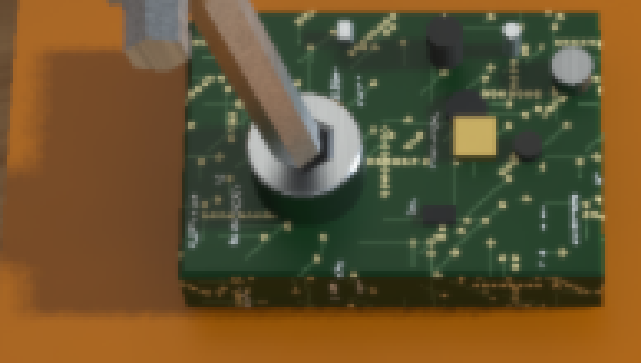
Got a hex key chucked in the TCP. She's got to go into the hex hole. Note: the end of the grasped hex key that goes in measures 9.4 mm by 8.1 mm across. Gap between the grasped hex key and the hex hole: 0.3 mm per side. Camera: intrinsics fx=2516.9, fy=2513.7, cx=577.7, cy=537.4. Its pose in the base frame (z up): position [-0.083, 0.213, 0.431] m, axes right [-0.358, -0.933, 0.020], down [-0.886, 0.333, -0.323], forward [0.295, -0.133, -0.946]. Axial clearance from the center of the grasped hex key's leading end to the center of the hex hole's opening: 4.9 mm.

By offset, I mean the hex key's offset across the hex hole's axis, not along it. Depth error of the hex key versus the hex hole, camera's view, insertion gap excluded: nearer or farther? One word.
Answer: nearer
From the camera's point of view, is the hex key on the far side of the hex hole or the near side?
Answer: The near side
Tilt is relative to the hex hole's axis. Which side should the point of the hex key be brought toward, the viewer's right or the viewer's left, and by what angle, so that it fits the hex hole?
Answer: The viewer's left, 10°
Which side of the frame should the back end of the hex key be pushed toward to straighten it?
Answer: Right
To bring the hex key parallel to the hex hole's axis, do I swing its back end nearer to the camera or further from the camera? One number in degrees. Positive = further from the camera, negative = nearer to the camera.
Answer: -2
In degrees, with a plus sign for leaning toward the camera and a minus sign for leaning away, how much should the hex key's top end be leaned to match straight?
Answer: +2°
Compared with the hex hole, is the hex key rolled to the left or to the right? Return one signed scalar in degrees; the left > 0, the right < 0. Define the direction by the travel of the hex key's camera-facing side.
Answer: -4
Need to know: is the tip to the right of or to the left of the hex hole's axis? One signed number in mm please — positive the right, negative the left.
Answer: -1.1
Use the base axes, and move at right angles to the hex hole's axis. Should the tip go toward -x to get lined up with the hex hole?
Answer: No
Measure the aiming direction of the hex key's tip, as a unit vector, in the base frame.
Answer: [-0.07, -0.17, -0.98]
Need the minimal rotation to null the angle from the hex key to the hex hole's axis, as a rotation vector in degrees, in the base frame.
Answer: [10, -4, 0]
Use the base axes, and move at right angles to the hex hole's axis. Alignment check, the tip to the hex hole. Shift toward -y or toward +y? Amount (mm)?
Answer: 1.6 mm -y
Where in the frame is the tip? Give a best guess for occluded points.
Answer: (297, 146)
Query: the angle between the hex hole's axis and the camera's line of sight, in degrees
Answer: 28
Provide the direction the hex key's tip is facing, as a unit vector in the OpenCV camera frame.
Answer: [0.16, 0.33, 0.93]
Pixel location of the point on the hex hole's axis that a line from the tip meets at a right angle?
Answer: (301, 130)
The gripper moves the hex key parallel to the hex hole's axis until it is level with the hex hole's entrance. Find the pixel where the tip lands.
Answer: (300, 159)
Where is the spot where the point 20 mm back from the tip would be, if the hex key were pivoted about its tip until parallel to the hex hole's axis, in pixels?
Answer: (287, 89)
